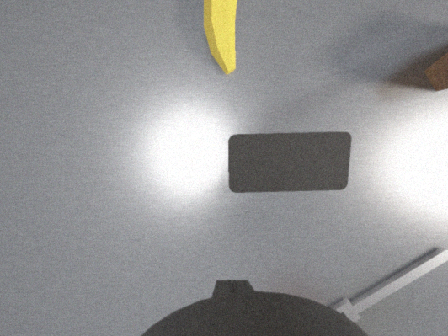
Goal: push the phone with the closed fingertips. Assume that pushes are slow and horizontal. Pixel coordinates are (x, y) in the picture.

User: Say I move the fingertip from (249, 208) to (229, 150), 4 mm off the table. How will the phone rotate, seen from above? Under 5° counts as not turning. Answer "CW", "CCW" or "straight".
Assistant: CW
